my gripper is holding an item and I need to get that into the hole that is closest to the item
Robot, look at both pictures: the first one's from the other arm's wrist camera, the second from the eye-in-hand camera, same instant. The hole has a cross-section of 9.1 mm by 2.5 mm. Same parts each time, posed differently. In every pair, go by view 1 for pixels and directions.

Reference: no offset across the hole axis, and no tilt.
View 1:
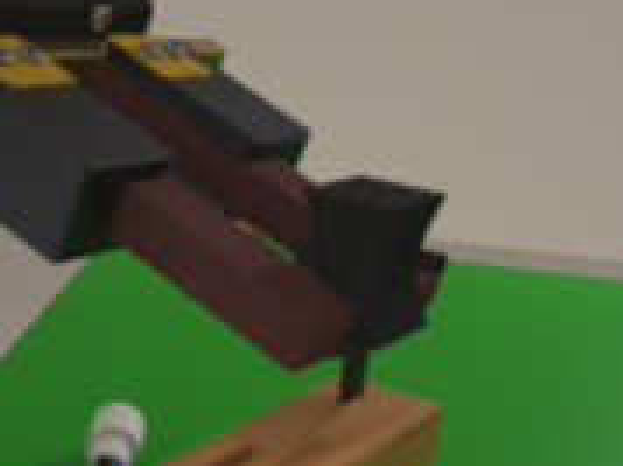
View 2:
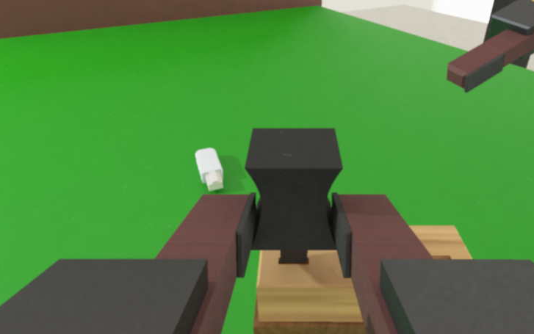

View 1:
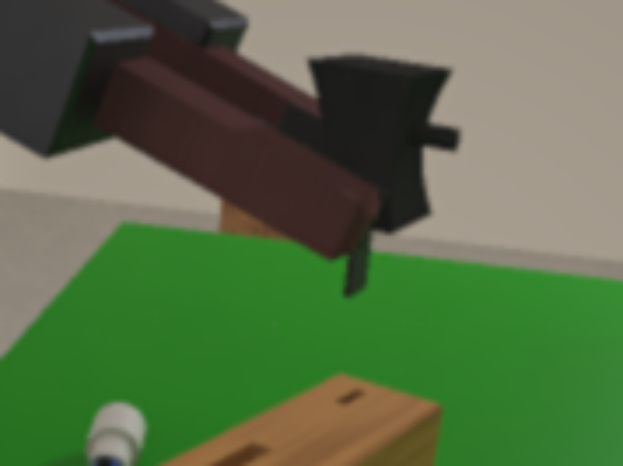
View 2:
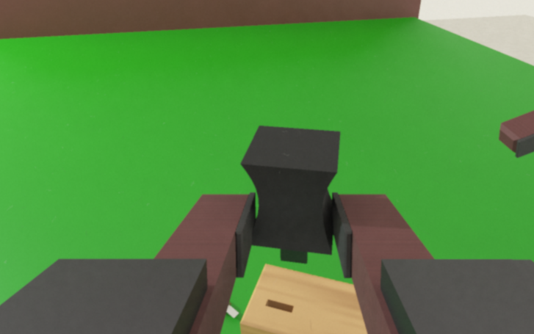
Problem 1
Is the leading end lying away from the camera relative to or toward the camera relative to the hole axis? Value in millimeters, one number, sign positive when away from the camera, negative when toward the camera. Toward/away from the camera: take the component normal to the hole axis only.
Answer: -4.5
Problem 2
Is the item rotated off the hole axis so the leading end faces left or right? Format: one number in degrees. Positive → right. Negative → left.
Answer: 0
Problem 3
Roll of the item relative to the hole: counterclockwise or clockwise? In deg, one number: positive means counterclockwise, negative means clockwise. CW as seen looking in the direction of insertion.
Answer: 7
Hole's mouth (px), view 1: (351, 397)
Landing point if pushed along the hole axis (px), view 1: (340, 404)

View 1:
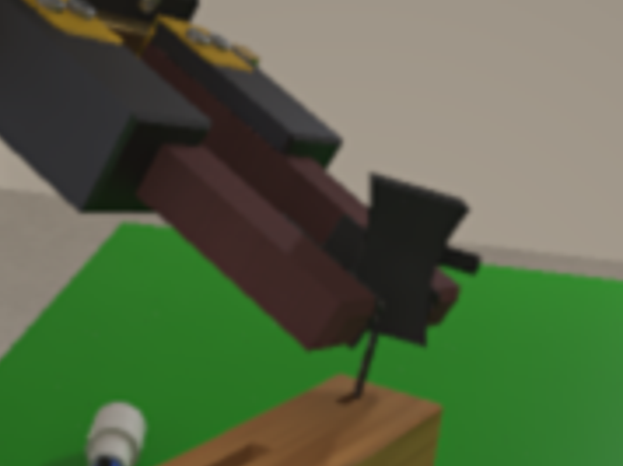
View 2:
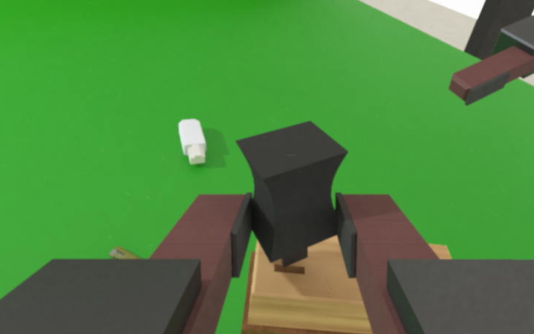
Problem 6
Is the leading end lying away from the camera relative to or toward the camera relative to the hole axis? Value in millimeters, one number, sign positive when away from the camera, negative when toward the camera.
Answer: -2.0
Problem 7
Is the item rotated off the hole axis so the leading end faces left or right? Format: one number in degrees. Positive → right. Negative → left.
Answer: -9
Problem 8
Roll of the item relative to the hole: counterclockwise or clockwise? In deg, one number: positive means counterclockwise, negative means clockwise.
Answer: 27
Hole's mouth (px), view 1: (351, 397)
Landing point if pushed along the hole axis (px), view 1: (355, 401)

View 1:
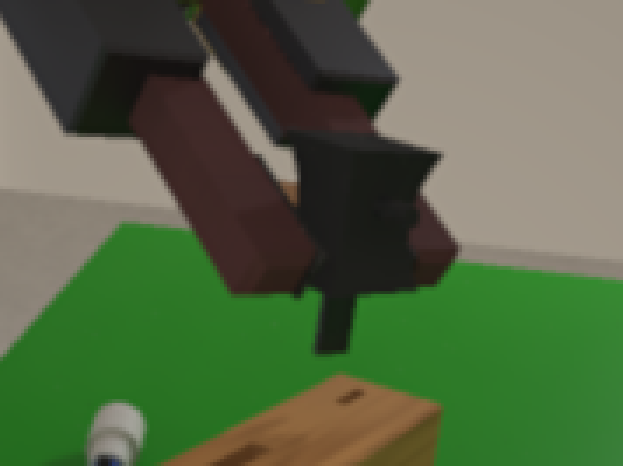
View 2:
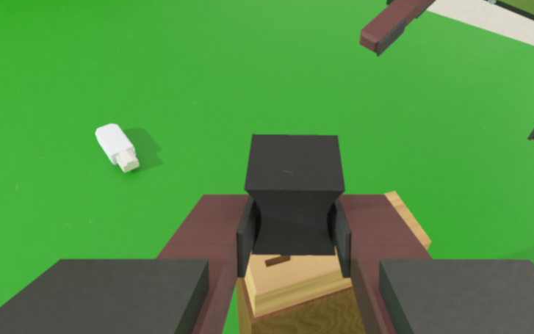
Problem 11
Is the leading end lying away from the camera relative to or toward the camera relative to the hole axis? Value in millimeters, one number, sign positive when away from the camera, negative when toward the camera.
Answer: -0.8
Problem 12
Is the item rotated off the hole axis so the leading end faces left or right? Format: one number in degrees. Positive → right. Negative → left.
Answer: -2
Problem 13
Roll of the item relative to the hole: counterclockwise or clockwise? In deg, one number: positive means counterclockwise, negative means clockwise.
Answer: -20
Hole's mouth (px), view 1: (351, 397)
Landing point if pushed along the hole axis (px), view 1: (325, 395)

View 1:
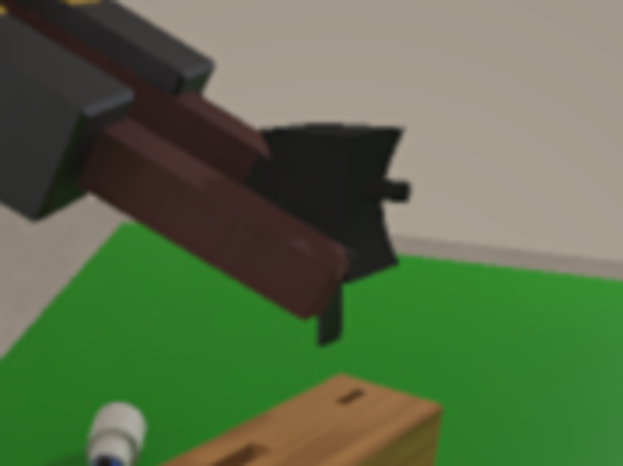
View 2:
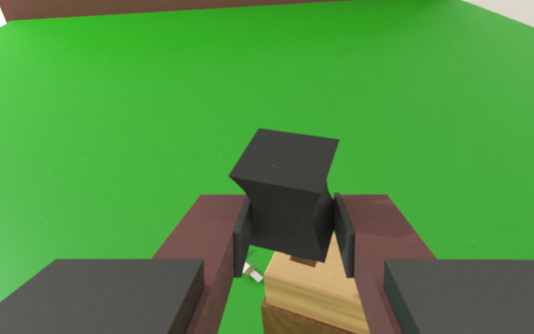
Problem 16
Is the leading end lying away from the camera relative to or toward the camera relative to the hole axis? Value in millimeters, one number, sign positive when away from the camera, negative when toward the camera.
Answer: 2.3
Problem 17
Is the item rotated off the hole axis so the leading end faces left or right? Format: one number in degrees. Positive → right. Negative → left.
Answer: 5
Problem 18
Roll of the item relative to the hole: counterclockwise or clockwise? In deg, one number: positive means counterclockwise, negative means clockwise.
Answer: 2
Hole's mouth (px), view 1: (351, 397)
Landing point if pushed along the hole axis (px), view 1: (323, 389)

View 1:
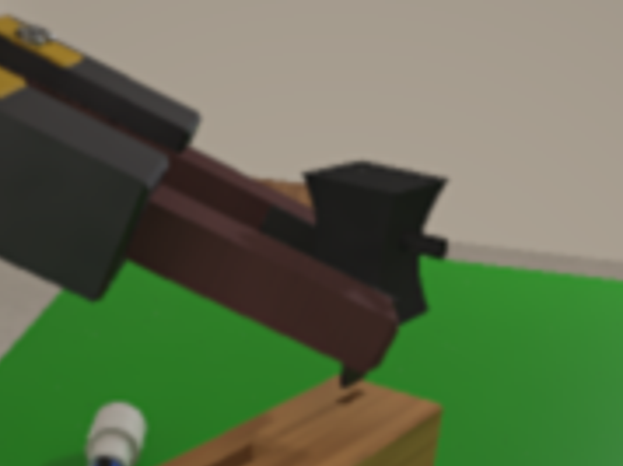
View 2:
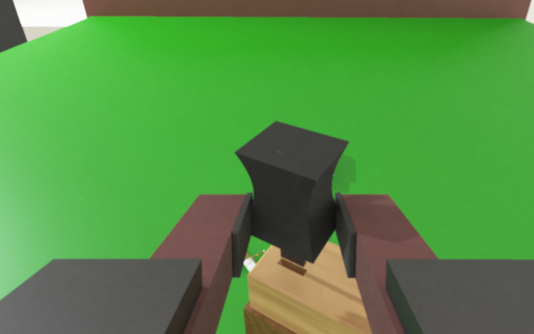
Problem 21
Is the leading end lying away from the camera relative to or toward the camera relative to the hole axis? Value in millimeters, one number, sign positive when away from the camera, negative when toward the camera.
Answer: -0.3
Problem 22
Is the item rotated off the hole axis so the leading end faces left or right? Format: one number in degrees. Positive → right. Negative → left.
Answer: 0
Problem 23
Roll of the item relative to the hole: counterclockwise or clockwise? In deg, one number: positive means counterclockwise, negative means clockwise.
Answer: 0
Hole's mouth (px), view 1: (351, 397)
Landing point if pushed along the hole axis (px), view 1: (350, 397)
